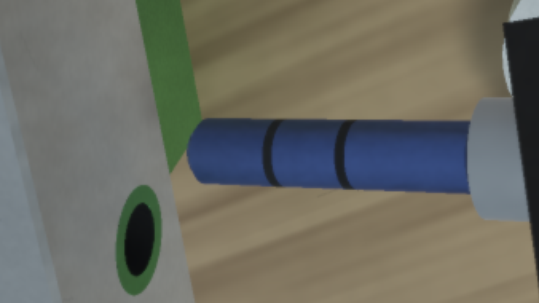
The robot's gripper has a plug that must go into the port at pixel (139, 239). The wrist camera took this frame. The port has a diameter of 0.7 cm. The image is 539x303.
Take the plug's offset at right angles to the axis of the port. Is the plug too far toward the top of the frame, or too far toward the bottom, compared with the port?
Too far toward the top
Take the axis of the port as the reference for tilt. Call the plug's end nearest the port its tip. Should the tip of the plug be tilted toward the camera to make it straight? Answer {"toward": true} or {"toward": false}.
{"toward": true}
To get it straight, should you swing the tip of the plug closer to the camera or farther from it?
closer
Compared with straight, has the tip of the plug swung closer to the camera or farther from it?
farther
